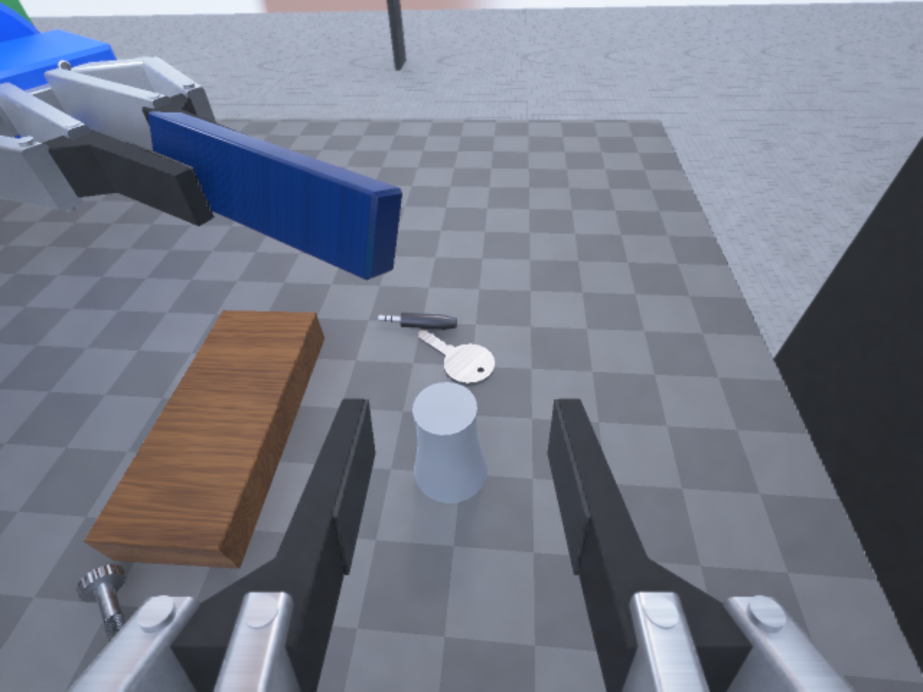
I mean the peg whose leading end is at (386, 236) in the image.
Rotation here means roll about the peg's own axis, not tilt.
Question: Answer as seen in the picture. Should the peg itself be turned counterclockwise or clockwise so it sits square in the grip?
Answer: counterclockwise
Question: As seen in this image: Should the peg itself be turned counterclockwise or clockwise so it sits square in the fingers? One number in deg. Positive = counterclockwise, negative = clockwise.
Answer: +19
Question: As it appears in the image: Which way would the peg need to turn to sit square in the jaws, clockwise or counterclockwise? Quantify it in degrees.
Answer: counterclockwise, 19 deg
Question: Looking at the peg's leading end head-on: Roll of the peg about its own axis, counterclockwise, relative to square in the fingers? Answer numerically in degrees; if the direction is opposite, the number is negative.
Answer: -19
